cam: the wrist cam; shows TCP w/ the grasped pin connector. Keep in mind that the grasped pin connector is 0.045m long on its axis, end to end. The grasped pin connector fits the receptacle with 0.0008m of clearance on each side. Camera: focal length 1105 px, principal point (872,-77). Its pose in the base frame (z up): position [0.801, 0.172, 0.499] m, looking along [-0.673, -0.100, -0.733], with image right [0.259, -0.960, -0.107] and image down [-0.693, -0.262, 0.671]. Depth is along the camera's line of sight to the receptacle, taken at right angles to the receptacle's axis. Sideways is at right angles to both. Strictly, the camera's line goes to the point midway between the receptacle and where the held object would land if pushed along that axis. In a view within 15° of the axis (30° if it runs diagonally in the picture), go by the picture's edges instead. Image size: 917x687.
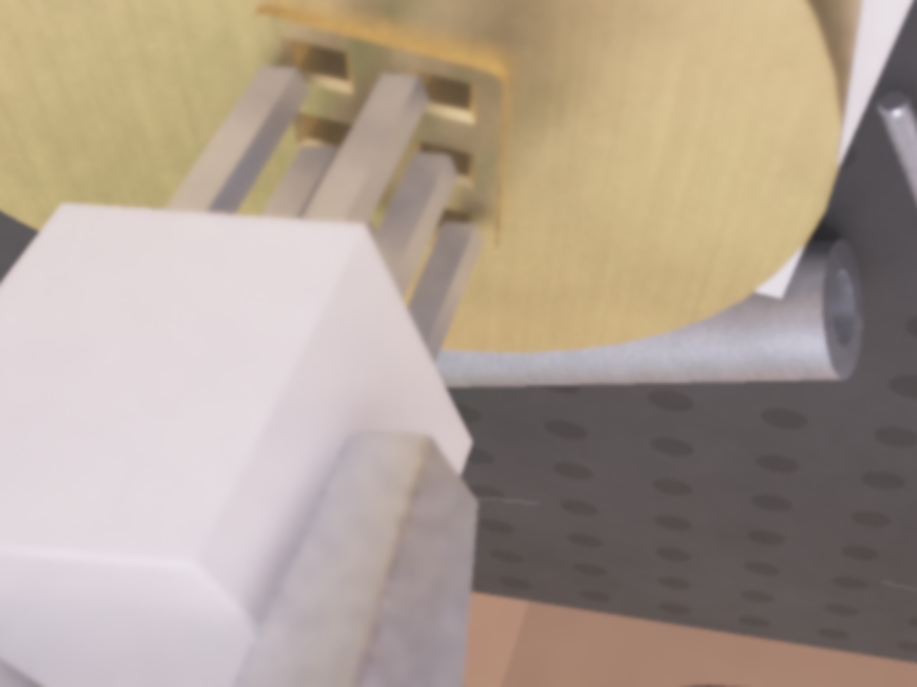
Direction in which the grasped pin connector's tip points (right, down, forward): [0.08, -0.64, 0.76]

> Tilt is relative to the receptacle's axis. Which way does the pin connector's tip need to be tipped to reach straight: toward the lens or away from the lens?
Toward the lens, by 3°.

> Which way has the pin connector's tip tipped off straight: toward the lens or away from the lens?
Away from the lens, by 3°.

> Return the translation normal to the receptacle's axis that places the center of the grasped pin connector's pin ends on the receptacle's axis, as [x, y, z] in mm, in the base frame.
[0.6, 0.0, 0.0]

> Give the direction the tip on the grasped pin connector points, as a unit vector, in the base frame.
[-0.05, 0.02, -1.00]
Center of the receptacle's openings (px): (384,150)

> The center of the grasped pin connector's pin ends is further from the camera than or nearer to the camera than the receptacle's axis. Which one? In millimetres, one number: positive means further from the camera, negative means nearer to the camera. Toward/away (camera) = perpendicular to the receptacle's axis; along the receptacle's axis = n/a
0.6
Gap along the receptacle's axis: 1.0 mm
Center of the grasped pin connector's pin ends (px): (380,160)
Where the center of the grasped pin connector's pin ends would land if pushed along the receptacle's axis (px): (384,153)
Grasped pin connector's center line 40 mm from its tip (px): (162,583)

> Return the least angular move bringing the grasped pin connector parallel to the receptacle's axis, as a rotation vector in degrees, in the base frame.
[-1, -3, 0]

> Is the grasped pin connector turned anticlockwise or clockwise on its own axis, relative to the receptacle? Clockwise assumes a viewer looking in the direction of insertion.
Anticlockwise

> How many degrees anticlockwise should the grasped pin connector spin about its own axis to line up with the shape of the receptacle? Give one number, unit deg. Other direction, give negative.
-15

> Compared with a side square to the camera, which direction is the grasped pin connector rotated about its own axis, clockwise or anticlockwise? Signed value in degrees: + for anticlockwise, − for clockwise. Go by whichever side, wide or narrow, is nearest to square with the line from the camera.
31
